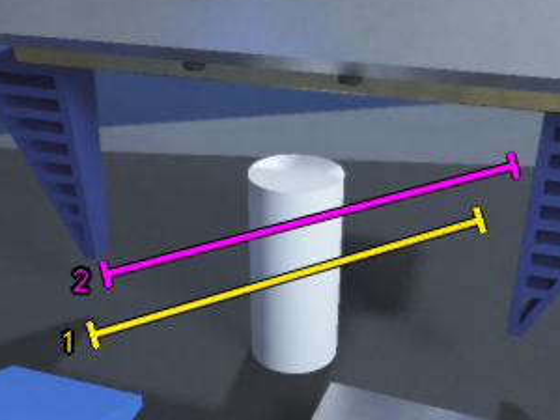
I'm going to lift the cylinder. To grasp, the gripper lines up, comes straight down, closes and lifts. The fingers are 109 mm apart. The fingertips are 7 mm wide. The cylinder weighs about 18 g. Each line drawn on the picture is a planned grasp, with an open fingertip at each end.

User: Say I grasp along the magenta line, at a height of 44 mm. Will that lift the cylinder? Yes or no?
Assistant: No
